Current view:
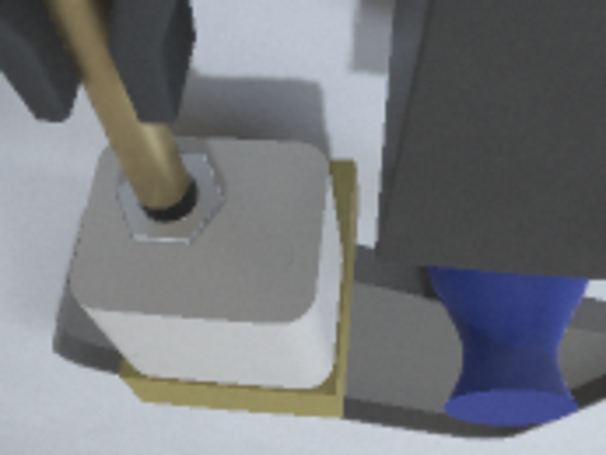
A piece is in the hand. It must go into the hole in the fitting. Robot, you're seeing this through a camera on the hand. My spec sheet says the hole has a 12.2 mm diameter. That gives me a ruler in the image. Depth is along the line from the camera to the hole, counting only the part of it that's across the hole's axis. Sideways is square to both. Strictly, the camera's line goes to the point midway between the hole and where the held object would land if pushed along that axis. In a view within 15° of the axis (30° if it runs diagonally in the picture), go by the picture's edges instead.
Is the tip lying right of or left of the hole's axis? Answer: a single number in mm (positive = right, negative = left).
0
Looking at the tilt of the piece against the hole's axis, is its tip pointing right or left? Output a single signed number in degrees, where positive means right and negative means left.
-1
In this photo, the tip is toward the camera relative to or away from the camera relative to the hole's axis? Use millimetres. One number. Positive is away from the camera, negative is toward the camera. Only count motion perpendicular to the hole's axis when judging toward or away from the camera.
1
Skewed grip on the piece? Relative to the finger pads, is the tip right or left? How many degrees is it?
Left, 3 degrees
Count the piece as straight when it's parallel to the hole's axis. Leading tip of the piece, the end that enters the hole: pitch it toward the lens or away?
Toward the lens
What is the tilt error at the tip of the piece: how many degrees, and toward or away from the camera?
2° away from the camera
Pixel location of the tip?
x=161, y=183
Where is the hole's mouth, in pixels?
x=168, y=194
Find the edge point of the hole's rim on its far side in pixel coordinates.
x=157, y=172
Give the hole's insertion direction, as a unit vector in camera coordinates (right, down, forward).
[-0.02, 0.54, 0.84]
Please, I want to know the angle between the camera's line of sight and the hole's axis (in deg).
32 degrees
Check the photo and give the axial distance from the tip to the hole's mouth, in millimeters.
3 mm
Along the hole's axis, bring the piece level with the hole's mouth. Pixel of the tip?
x=164, y=191
